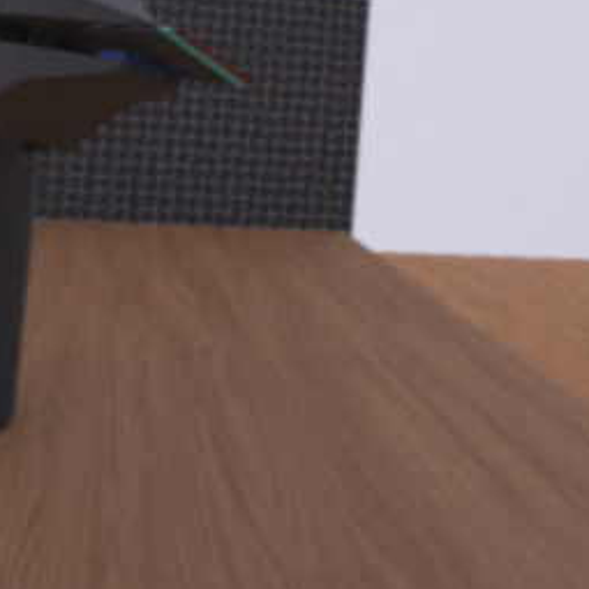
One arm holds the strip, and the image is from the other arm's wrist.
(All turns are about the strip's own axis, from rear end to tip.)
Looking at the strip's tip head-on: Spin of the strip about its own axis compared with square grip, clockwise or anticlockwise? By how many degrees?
Clockwise, 16°
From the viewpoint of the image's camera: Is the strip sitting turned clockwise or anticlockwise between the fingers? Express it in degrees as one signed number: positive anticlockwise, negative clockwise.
-16
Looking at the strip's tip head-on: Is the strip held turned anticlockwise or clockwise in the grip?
Clockwise
